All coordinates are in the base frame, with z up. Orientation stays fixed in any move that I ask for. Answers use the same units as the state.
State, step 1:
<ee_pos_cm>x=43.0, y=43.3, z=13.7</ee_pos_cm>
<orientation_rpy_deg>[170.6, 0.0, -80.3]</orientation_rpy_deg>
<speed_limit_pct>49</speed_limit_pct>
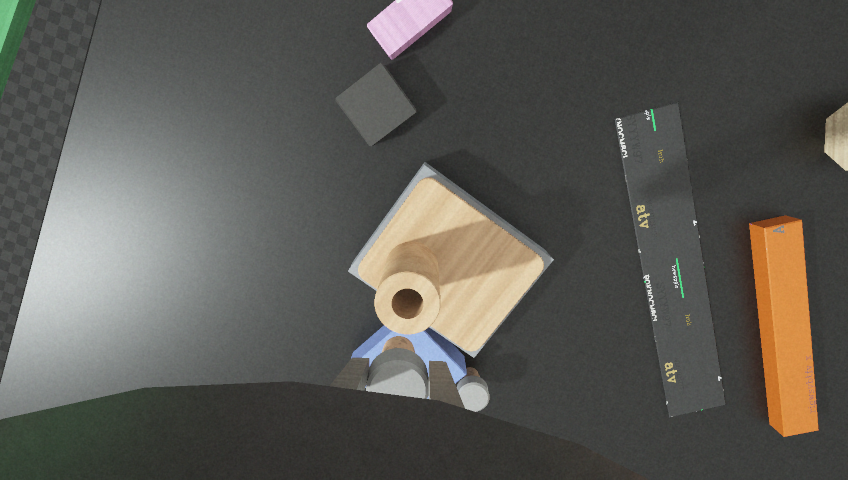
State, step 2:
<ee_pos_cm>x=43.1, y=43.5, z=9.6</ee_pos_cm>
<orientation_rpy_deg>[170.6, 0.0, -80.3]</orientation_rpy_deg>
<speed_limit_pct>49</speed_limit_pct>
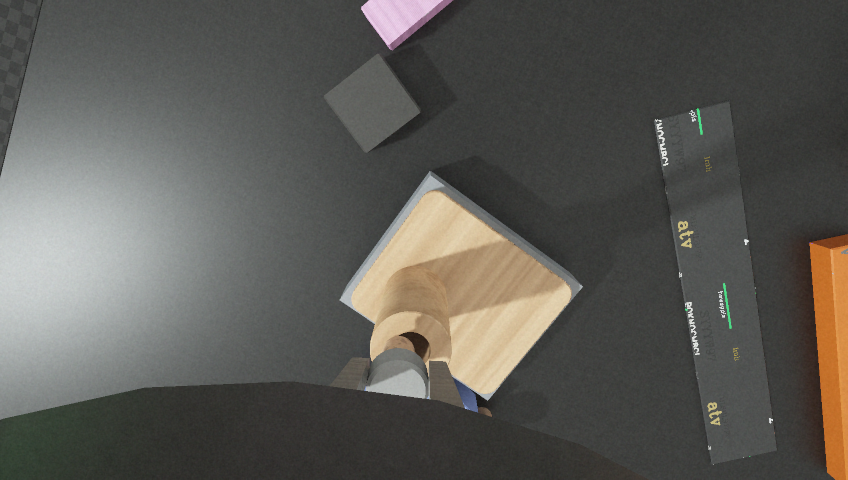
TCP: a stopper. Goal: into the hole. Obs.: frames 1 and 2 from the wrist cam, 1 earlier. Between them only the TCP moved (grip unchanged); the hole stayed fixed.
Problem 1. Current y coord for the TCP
43.5 cm
